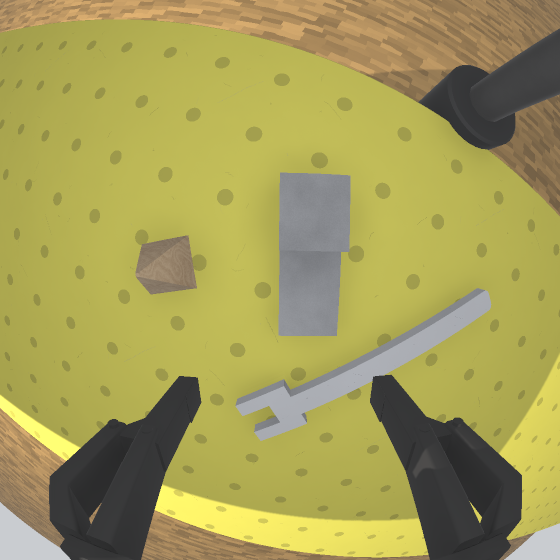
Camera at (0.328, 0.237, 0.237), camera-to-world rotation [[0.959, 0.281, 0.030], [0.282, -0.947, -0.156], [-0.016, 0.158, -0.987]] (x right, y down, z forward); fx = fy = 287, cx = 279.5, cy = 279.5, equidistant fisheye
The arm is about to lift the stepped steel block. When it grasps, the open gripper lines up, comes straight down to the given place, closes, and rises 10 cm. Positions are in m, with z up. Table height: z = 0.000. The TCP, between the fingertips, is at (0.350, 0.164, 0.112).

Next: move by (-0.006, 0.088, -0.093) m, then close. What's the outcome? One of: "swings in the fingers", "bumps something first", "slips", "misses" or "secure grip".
secure grip
